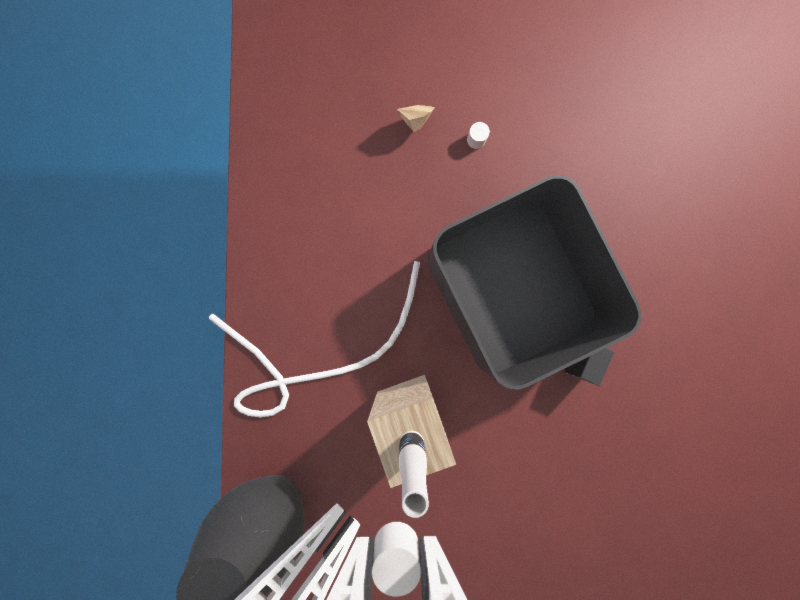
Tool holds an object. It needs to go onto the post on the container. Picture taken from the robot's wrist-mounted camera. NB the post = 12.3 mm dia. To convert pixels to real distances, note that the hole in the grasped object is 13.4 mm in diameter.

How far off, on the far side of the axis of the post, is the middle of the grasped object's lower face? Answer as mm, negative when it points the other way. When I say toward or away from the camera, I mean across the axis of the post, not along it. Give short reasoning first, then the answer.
Leading end at (396, 543), post at (415, 504)
Gap along the axis ≈ 20.8 mm
Pushed straight on, it lands at (397, 516)
Its miss has a component of 11.8 px away from the camera
Scale that way ≈ 2.23 px/mm
Offset = 11.8 / 2.23 = 5.3 mm
=> 5.3
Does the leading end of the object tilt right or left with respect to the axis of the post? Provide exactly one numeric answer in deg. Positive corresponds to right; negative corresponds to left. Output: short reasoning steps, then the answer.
Leading end at (396, 543)
10 mm back along its center line: (396, 559)
If it were straight, that would be at (395, 558)
The difference has a component of 0.6 px right
At about 2.65 px/mm, that's 0.6 / 2.65 = 0.2 mm
Its tail end leans asin(0.2 / 10) = 1° that way, so its leading end points left
=> -1
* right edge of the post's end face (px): (428, 504)
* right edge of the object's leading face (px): (418, 542)
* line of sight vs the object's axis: 32°
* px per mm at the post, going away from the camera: 2.2
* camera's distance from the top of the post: 20.1 cm
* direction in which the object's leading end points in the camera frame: [-0.01, 0.00, 1.00]
